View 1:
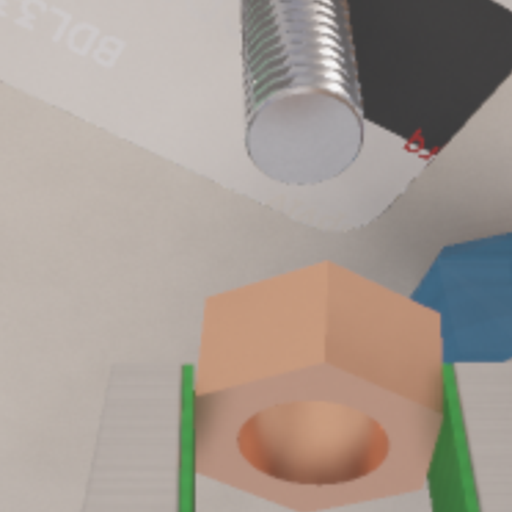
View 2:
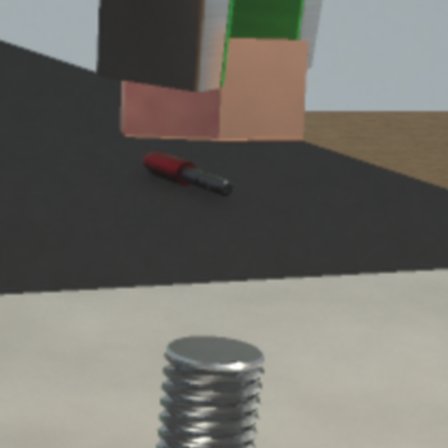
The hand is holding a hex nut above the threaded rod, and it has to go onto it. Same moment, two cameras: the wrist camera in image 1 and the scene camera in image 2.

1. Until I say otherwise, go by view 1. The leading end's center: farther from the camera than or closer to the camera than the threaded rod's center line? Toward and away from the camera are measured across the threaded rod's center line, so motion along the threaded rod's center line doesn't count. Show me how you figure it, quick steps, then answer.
View 1: leading end at [316, 345], threaded rod at [304, 140]
View 2: leading end at [208, 135], threaded rod at [215, 349]
Let g be the gap along the axis, d the offset away from view 1's camera, and s the offset to the right in view 1
s ≈ -0.4 mm
In view 1 it looks 23.0 mm out along the axis: 0.61 g + 0.8 d = 23.0
In view 2 it looks 31.2 mm out along the axis: 0.96 g + 0.08 d - 0.28 s = 31.2
Solving: g = 32.0 mm, d = 4.3 mm
Answer: Farther
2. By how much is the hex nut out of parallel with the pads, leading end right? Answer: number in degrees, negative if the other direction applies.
5
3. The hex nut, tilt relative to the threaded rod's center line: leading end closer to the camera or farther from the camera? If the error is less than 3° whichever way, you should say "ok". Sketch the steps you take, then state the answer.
Leading end at [316, 345]
10 mm back along its center line: [313, 417]
If it were straight, that would be at [321, 412]
The difference has a component of 5.2 px farther from the camera
At about 5.91 px/mm, that's 5.2 / 5.91 = 0.9 mm
Its tail end leans asin(0.9 / 10) = 5° that way, so its leading end points closer to the camera
Answer: Closer
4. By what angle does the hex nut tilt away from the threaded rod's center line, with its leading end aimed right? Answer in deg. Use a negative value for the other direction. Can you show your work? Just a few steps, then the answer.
Leading end at [316, 345]
10 mm back along its center line: [313, 417]
If it were straight, that would be at [321, 412]
The difference has a component of 8.4 px left
At about 9.19 px/mm, that's 8.4 / 9.19 = 0.9 mm
Its tail end leans asin(0.9 / 10) = 5° that way, so its leading end points right
Answer: 5
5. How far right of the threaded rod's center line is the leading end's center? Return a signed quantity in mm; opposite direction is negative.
-0.4
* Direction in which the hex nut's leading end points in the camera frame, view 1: [0.10, -0.81, 0.58]
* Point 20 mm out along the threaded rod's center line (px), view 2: [228, 222]
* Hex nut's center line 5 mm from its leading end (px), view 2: [210, 101]
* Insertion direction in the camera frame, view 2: [-0.07, 0.92, 0.38]
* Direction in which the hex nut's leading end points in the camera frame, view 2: [-0.02, 0.96, 0.27]
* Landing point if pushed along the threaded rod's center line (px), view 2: [189, 344]
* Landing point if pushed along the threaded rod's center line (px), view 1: [303, 167]
